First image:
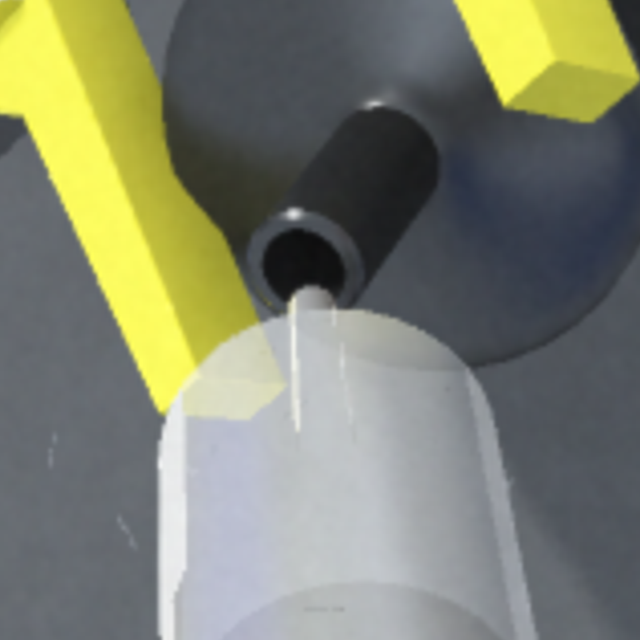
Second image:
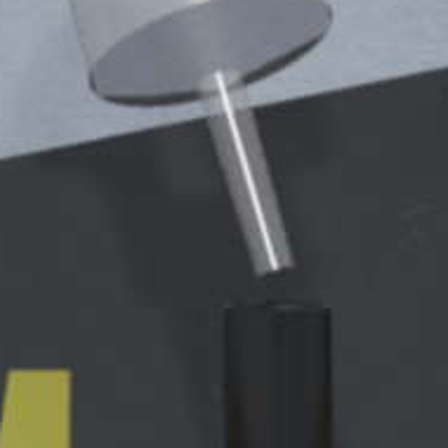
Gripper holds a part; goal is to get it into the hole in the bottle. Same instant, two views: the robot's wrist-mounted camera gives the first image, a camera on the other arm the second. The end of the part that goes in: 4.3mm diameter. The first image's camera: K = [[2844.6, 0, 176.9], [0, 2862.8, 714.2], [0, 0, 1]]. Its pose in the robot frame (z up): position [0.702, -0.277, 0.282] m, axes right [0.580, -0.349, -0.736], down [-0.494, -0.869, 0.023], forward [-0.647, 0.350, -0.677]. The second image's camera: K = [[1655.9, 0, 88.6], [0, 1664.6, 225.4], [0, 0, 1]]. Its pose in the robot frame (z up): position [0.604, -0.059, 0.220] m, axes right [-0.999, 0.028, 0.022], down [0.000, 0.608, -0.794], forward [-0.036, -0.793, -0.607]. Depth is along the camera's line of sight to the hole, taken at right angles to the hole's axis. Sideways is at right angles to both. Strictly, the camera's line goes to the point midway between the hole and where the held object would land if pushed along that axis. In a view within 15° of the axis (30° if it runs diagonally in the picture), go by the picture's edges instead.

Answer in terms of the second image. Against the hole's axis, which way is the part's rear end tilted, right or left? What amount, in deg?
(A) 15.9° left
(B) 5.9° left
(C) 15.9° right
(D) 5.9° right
A
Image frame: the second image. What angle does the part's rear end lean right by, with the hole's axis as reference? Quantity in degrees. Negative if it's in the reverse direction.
-15.9
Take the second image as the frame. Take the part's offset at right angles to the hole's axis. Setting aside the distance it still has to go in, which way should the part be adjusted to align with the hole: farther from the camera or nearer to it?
Nearer
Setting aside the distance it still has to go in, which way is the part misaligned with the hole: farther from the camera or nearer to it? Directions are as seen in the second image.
Farther
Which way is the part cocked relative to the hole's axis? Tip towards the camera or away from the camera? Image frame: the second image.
towards
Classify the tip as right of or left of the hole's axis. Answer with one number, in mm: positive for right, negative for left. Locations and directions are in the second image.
0
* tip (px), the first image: (312, 306)
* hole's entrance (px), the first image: (303, 269)
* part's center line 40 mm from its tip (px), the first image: (342, 599)
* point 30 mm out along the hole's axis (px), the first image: (161, 458)
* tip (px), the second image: (276, 273)
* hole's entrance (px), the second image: (277, 302)
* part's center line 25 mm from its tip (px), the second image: (203, 29)
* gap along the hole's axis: 3 mm
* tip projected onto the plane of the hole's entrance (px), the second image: (276, 302)
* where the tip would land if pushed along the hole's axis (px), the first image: (323, 291)
